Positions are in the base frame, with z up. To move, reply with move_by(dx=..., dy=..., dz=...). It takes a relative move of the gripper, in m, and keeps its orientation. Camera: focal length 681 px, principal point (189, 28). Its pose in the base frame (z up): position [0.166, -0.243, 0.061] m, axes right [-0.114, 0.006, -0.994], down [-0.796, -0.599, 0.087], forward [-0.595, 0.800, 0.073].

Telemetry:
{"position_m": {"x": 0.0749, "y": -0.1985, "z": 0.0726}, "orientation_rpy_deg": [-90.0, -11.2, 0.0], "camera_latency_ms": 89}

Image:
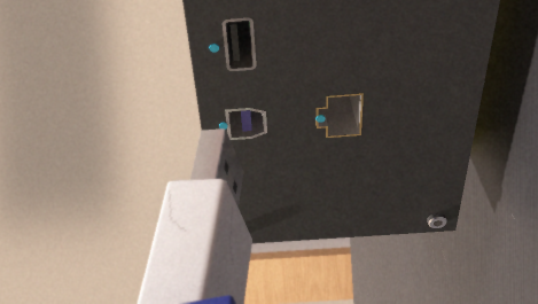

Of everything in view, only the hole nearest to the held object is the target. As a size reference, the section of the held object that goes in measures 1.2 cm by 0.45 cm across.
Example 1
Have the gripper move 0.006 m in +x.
move_by(dx=0.0060, dy=0.0000, dz=0.0000)

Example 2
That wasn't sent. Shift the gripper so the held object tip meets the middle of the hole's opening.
move_by(dx=-0.0001, dy=0.0293, dz=-0.0044)
